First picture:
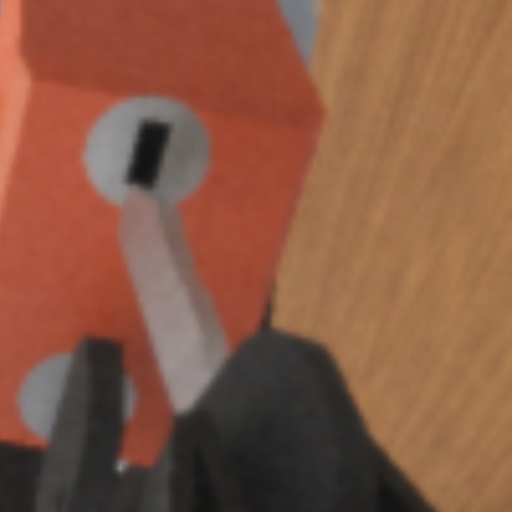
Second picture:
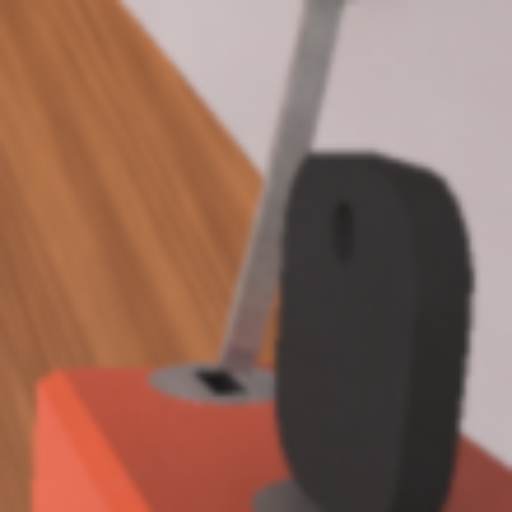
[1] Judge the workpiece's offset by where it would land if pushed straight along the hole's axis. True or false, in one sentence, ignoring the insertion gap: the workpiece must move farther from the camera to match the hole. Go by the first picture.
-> False, it must not move farther from the camera.
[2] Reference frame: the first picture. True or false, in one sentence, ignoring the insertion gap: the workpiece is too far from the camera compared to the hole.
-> True, it is too far from the camera.
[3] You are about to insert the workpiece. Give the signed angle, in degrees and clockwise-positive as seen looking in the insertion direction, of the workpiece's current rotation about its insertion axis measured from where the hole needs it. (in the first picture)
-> +16°
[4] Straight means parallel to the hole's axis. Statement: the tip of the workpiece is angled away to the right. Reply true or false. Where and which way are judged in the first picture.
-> false
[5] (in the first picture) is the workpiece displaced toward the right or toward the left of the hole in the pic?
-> toward the left
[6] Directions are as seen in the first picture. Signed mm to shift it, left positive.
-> -1.4 mm
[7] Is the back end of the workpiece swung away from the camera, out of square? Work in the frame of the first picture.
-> Yes
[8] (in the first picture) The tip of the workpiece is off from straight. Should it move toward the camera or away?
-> away
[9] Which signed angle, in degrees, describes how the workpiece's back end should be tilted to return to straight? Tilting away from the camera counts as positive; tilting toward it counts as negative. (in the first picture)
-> -8°
